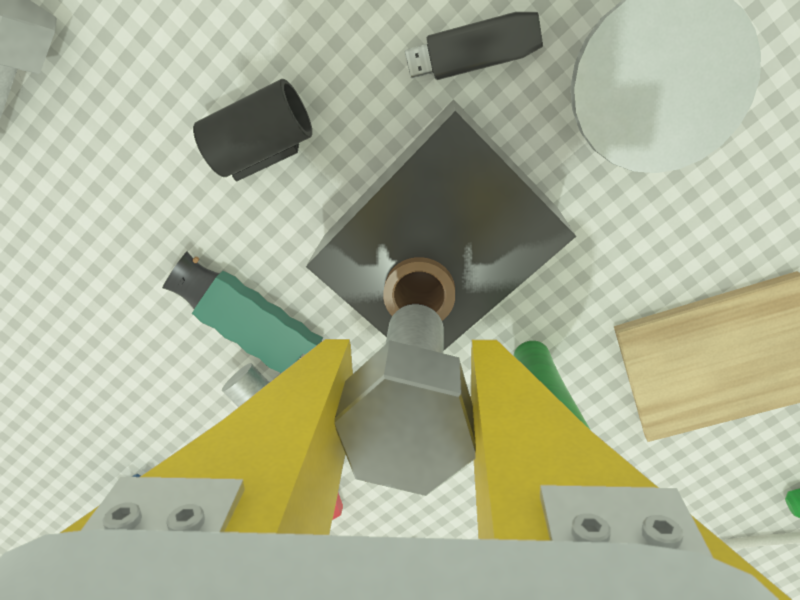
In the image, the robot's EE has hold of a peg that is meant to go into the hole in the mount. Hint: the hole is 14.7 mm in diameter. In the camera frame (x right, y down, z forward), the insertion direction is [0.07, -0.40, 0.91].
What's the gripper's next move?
It's lined up and straight, so guide it straight in.
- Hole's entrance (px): (419, 295)
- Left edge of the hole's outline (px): (393, 293)
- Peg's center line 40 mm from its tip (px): (407, 421)
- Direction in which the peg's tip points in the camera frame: [0.07, -0.40, 0.91]
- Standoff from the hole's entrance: 22 mm
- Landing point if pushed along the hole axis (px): (419, 295)
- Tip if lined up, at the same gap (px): (416, 329)
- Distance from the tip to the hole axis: 0 mm
